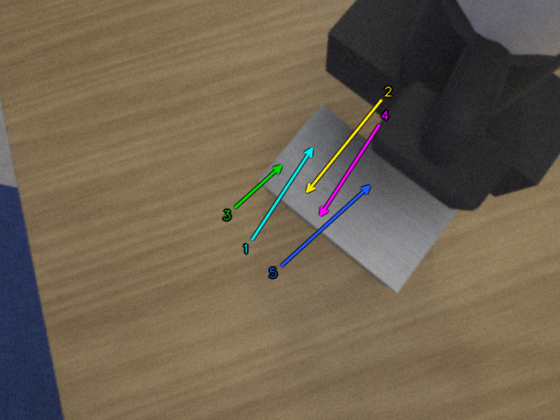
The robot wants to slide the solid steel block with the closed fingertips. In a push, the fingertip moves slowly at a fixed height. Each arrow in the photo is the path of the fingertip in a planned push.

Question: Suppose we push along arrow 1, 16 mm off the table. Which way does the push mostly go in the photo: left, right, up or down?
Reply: up

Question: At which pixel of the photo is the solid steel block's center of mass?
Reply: [353, 199]

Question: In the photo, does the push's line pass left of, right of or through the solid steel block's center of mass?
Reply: Left of it

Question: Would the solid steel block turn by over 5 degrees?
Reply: Yes
